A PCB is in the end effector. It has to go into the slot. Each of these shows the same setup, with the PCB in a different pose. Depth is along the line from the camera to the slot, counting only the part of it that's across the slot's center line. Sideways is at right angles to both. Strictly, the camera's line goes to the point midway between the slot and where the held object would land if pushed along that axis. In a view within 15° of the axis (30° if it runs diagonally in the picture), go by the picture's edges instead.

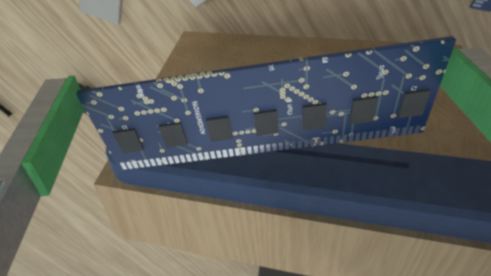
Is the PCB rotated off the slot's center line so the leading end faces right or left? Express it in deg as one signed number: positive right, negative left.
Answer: 4
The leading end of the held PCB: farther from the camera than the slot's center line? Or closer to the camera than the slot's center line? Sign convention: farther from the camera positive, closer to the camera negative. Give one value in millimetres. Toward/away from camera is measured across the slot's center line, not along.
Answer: -7.5
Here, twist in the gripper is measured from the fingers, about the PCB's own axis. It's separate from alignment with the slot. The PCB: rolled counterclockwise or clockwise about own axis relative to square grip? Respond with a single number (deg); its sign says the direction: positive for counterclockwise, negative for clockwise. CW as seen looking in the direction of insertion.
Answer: 0
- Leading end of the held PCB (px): (265, 150)

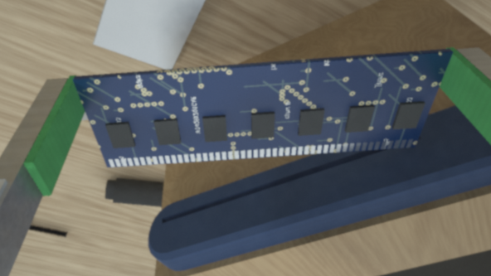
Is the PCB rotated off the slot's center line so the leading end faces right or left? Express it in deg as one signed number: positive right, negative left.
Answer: -23
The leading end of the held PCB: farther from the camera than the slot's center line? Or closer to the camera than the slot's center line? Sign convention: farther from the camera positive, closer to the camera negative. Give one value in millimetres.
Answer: -3.5
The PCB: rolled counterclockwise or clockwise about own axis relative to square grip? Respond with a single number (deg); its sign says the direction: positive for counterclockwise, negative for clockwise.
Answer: 0
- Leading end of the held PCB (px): (258, 156)

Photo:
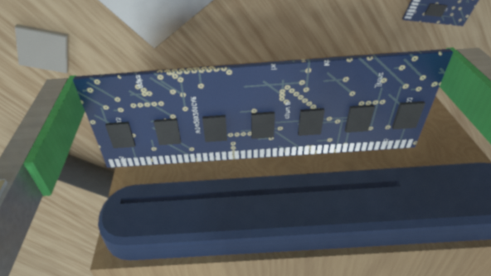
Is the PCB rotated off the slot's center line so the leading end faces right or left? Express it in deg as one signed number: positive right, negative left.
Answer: 0
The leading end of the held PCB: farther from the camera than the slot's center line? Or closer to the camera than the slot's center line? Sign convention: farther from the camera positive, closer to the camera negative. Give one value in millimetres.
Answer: 0.0
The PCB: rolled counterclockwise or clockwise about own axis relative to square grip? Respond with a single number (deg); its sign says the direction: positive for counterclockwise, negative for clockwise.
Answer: 0
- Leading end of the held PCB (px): (258, 156)

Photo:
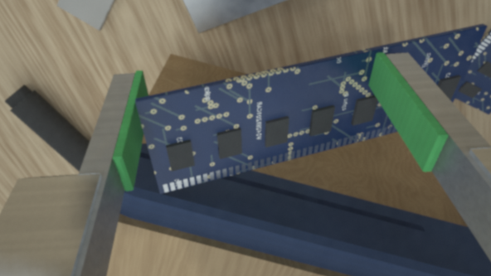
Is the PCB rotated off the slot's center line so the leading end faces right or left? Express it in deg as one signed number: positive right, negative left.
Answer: 12
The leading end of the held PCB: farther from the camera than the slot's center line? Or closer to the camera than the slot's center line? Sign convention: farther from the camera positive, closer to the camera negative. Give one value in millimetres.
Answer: 4.9
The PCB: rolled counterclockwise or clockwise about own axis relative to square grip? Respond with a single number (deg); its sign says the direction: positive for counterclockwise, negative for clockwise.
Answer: 13
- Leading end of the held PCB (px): (311, 152)

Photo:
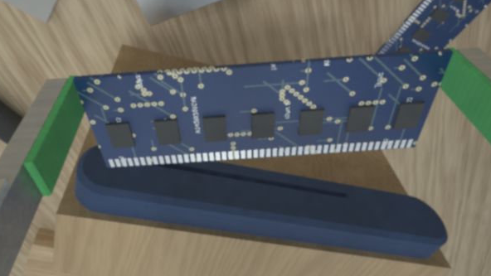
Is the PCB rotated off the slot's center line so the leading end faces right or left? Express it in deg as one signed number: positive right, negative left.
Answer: 17
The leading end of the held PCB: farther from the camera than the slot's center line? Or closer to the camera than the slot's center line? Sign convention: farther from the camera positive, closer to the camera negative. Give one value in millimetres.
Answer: -9.9
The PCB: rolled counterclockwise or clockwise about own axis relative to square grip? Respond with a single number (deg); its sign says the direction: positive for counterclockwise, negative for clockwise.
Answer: 0
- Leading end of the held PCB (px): (258, 156)

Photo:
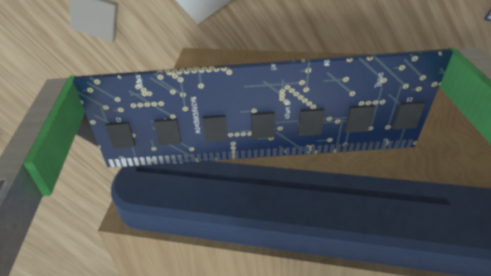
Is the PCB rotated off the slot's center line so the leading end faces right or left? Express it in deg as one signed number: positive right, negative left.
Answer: 0
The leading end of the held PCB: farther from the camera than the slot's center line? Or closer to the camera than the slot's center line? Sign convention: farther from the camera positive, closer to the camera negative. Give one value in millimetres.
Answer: 3.7
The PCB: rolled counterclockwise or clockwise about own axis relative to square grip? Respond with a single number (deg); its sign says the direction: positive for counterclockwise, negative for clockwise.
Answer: 0
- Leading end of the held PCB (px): (258, 156)

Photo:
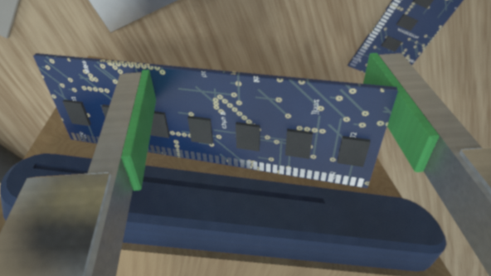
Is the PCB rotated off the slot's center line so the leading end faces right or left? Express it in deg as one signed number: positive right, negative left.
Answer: 15
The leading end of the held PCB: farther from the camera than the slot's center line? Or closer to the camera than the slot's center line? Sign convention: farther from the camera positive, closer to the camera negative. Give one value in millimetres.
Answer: 0.7
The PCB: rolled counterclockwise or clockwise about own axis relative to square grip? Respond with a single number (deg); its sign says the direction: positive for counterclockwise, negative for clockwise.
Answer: -16
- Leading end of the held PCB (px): (203, 159)

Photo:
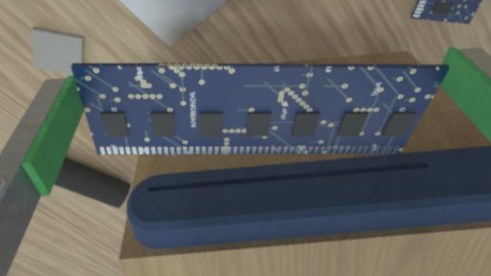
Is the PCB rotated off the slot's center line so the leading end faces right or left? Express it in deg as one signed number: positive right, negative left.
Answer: -7
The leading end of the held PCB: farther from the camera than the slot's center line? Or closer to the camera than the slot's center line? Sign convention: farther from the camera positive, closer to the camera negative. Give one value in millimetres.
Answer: -4.2
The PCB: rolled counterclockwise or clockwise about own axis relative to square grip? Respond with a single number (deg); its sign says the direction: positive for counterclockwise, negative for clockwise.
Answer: 0
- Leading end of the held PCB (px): (250, 152)
